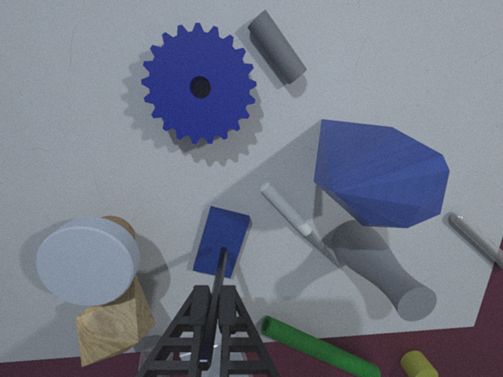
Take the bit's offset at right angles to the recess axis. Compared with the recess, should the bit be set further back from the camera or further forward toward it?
Further back

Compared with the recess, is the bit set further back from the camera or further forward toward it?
Further forward

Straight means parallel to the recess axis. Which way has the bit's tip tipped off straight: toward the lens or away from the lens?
Away from the lens, by 5°.

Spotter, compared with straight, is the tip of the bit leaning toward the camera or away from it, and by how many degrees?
Away from the camera, 5°

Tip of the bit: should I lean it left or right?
Left.

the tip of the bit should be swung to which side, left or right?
left
